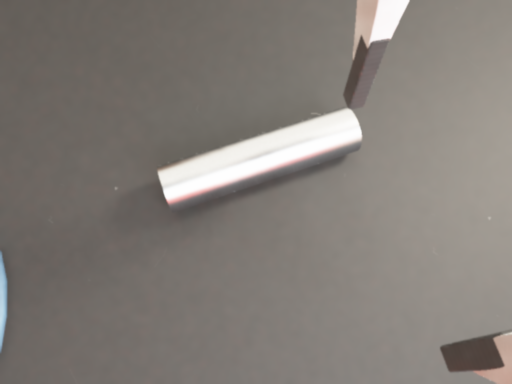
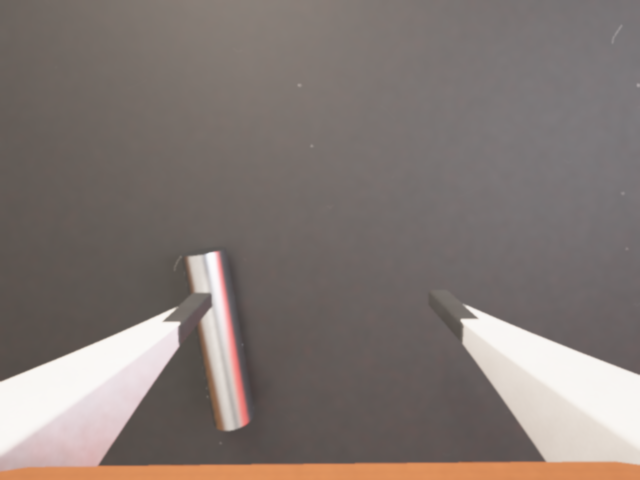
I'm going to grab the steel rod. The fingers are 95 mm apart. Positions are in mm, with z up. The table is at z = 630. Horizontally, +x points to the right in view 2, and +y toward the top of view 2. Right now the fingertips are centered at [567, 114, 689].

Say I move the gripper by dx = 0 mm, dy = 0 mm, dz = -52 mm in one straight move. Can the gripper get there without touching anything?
No
